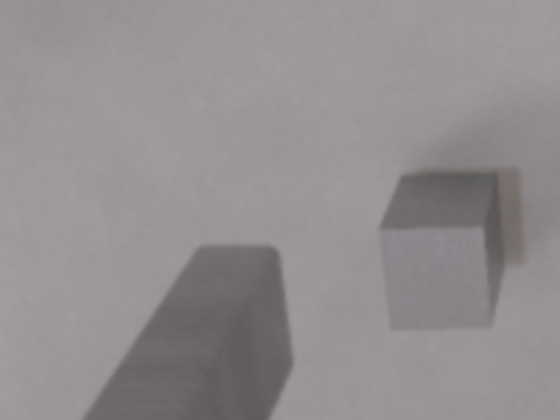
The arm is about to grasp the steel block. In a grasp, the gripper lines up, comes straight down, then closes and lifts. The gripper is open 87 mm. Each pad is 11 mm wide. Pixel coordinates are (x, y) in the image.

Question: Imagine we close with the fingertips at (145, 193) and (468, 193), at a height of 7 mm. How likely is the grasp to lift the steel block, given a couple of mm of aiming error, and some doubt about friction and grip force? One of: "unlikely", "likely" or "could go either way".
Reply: unlikely
